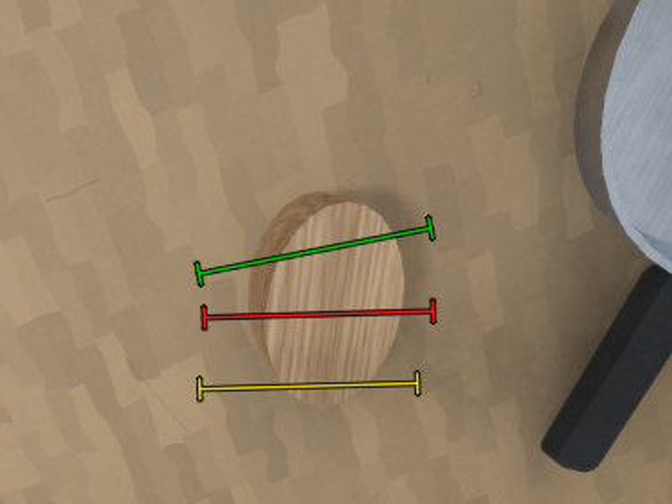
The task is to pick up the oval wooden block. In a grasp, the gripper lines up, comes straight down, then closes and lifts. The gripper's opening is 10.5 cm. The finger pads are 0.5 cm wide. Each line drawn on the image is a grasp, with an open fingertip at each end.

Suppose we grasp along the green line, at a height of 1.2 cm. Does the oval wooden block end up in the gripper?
Yes.
